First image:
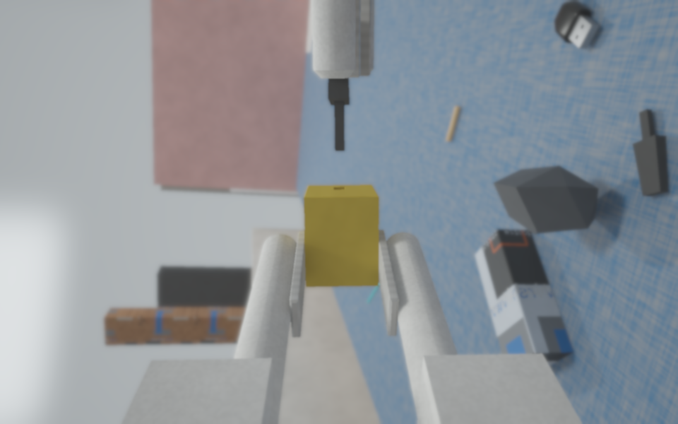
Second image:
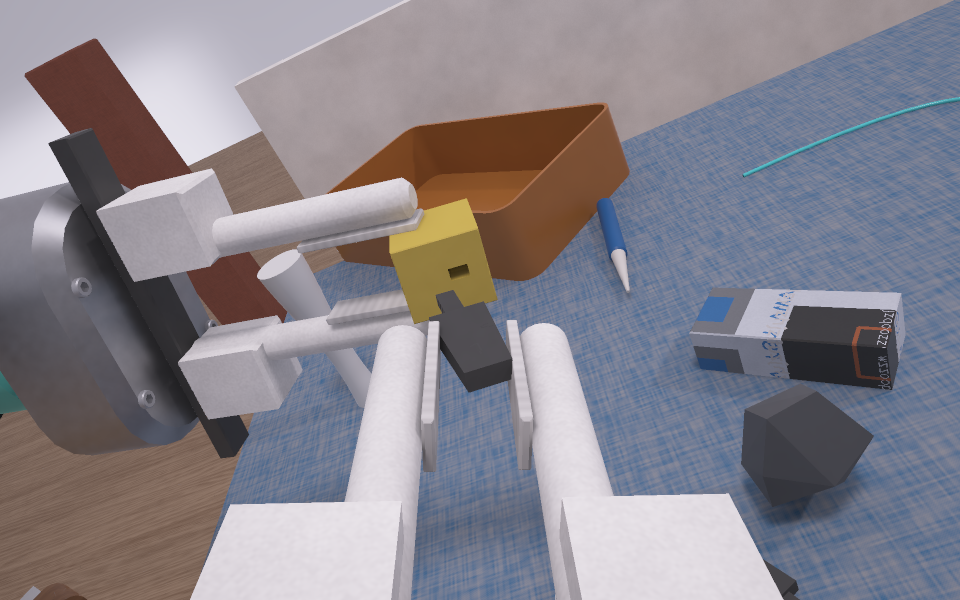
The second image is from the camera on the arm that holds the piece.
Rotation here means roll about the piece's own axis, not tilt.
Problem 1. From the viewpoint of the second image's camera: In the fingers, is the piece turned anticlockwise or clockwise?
anticlockwise

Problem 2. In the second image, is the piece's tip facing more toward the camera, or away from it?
away
